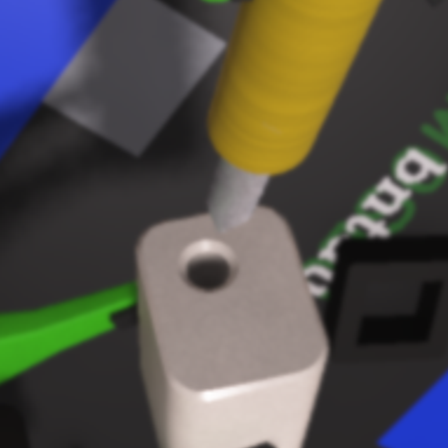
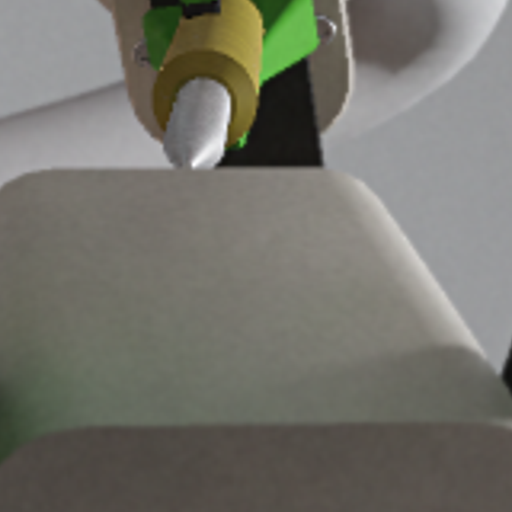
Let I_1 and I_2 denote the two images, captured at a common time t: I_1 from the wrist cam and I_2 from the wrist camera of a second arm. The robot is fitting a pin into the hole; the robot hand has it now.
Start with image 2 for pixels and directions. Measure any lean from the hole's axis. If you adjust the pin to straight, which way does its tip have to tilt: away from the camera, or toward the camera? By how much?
Away from the camera, 7 degrees

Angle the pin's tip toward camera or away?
away

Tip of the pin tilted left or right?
Left

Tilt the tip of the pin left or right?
Right

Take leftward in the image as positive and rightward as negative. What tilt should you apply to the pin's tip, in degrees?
-9°

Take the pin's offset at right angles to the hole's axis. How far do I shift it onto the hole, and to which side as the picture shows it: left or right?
9.0 mm to the left
